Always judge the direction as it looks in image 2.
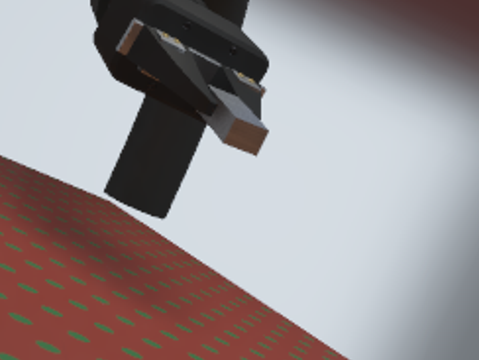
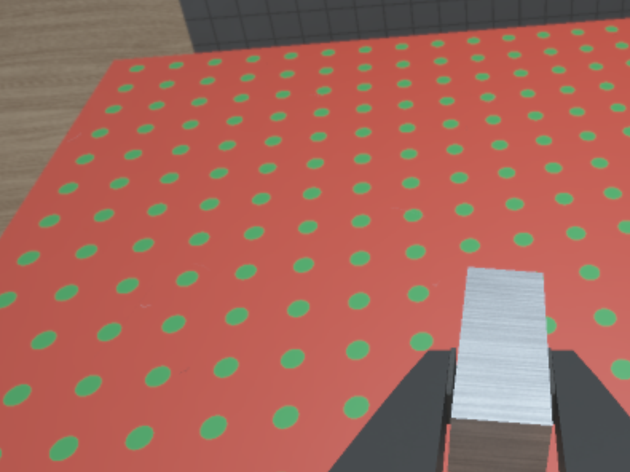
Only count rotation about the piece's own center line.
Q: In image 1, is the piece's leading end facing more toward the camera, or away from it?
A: toward
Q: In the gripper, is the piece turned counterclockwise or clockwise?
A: clockwise
